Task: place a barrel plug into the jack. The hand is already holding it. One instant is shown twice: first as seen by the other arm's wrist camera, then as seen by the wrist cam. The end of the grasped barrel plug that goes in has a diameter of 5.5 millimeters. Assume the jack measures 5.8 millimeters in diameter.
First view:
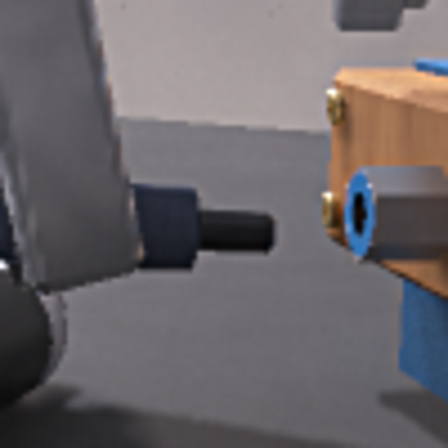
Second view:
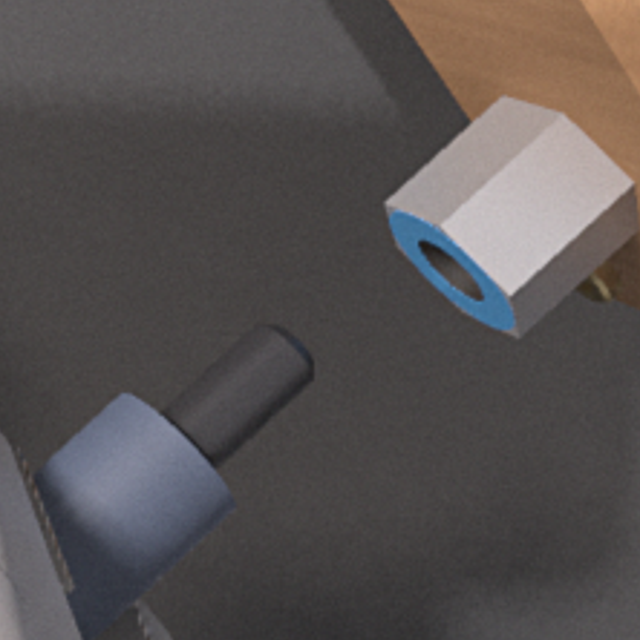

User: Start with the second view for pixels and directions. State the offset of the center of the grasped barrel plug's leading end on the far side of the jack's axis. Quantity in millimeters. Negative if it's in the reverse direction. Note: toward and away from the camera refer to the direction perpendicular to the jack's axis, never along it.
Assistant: 1

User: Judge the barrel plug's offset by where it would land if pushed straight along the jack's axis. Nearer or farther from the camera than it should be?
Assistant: farther
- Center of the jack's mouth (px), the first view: [359, 214]
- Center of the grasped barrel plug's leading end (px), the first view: [272, 233]
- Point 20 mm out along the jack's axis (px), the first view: [210, 214]
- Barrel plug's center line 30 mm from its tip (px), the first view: [43, 222]
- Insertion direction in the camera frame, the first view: [0.96, 0.00, 0.27]
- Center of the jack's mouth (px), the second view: [451, 270]
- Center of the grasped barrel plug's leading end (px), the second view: [293, 344]
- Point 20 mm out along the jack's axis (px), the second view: [235, 467]
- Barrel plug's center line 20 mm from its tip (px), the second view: [82, 539]
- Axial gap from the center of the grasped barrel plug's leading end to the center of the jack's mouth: 11 mm
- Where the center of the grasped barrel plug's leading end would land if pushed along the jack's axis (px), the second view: [410, 237]
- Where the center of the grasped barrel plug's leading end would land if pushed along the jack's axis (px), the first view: [352, 233]

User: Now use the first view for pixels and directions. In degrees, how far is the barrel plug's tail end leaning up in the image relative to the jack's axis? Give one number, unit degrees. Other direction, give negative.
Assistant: 3

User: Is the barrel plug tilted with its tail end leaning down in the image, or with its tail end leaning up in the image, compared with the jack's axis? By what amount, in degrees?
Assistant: Up, 3 degrees
